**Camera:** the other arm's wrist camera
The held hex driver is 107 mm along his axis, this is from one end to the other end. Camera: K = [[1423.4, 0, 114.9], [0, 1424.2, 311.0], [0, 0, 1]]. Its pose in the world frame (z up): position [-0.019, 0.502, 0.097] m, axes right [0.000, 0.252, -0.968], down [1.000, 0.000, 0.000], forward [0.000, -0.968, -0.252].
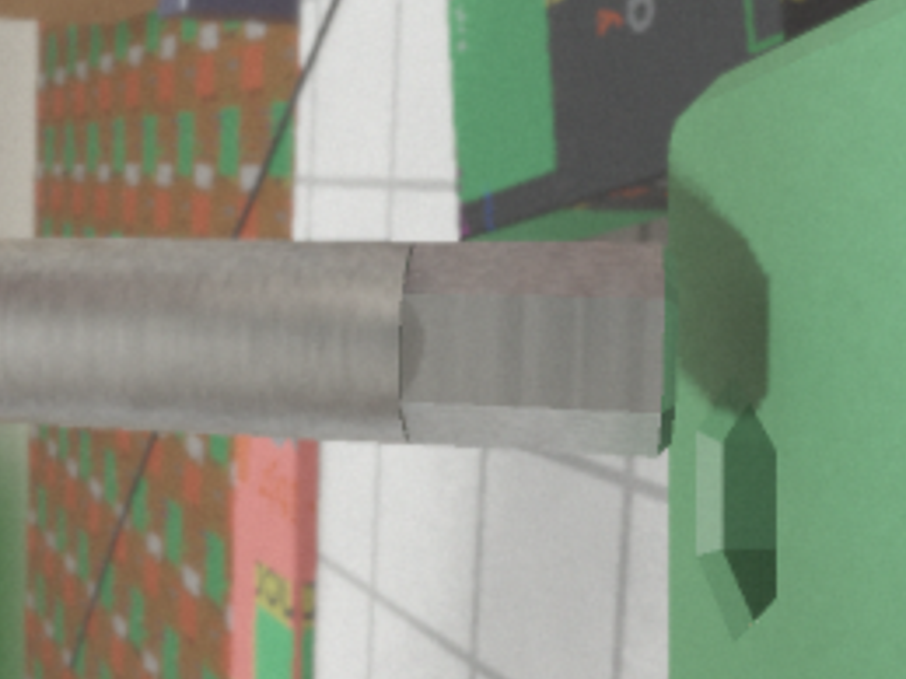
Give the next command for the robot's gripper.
Swing the held hex driver's rear end 3° toward the bottom of the picture and 14° toward the viewer, pivoting on its tip. Move the held hex driver 6.1 mm toward the bottom of the picture and 2.2 mm away from the viewer. Then guide it straight in.

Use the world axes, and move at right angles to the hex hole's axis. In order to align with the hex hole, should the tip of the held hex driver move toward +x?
Yes

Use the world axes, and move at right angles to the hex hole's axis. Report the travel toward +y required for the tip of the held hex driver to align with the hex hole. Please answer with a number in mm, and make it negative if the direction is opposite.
-1.6

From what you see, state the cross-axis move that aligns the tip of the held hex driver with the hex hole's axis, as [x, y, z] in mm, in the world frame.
[6.3, -1.6, -0.6]

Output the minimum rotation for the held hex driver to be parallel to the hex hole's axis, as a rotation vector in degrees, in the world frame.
[-14, 1, 0]
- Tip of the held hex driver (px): (673, 351)
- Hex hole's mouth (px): (733, 508)
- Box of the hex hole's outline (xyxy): [702, 401, 769, 616]
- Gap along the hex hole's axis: 2.8 mm
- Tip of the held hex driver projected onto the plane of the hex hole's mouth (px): (748, 351)
